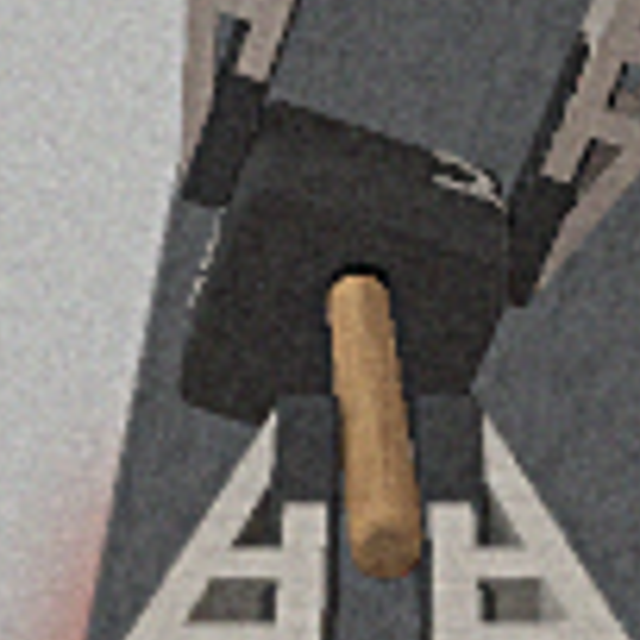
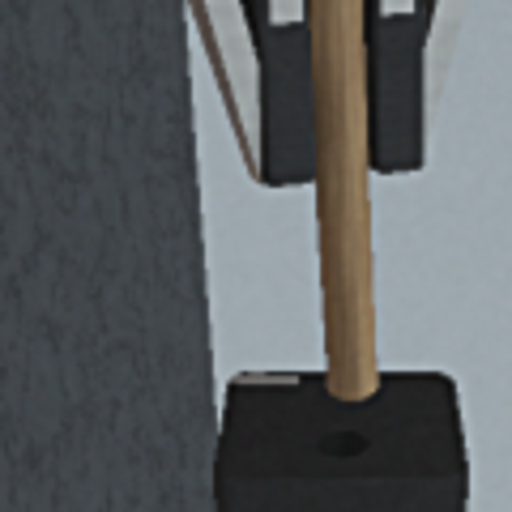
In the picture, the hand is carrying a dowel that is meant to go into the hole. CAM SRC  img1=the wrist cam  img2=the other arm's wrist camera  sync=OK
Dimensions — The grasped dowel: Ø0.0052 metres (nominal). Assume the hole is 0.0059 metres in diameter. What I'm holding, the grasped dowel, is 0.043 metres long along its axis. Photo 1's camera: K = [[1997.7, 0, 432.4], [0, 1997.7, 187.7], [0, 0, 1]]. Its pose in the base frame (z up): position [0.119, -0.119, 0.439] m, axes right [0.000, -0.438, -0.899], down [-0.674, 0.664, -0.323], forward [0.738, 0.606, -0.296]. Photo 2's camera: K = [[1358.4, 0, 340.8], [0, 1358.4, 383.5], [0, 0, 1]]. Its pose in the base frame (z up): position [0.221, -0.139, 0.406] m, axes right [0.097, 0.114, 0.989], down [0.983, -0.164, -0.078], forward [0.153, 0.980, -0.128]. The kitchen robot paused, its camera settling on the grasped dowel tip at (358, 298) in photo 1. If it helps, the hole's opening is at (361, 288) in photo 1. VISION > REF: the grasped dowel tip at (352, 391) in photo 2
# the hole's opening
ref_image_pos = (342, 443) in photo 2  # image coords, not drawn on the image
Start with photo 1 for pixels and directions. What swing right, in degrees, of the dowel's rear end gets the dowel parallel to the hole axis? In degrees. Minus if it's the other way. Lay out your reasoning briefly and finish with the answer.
Tip at (358, 298)
30 mm back along its center line: (377, 462)
If it were straight, that would be at (353, 470)
The difference has a component of 23.7 px right
At about 13.29 px/mm, that's 23.7 / 13.29 = 1.8 mm
Its rear end leans asin(1.8 / 30) = 3° that way, so its tip points left
Answer: -3
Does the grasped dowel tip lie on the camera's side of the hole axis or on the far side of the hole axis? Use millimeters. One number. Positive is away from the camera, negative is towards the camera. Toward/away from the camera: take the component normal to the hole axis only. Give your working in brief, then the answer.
Photo 1: tip at (358, 298), hole at (361, 288)
Photo 2: tip at (352, 391), hole at (342, 443)
Let g be the gap along the axis, d the offset away from photo 1's camera, and s the offset to the right in photo 1
s ≈ -0.2 mm
In photo 1 it looks 0.9 mm out along the axis: 0.43 g + 0.9 d = 0.9
In photo 2 it looks 5.4 mm out along the axis: 0.86 g + 0.48 d - 0.16 s = 5.4
Solving: g = 7.8 mm, d = -2.7 mm
Answer: -2.7
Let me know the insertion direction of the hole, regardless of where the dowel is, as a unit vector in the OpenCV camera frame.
[-0.02, -0.38, 0.92]
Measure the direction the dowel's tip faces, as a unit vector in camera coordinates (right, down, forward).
[-0.08, -0.36, 0.93]
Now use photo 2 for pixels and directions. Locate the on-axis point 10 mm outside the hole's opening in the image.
(342, 360)
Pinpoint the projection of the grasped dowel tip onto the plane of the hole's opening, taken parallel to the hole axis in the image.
(352, 455)
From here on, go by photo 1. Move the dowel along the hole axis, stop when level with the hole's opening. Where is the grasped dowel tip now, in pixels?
(358, 262)
